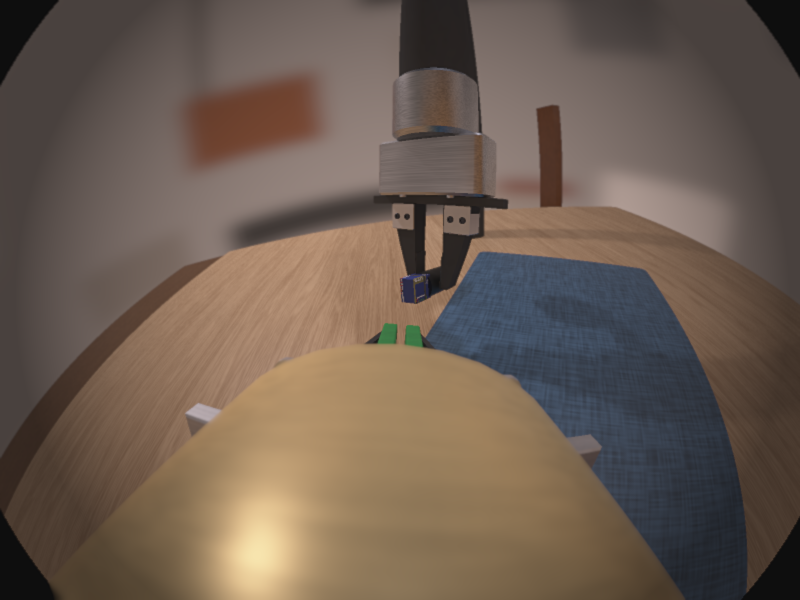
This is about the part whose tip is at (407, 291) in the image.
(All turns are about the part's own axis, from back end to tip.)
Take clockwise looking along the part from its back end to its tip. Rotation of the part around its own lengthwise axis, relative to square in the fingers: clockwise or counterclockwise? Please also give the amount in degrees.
Clockwise, 7°
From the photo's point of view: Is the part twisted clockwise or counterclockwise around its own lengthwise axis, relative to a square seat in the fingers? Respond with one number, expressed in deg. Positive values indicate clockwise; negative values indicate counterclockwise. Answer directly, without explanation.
-7
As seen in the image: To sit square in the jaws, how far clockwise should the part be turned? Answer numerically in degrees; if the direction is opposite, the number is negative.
7
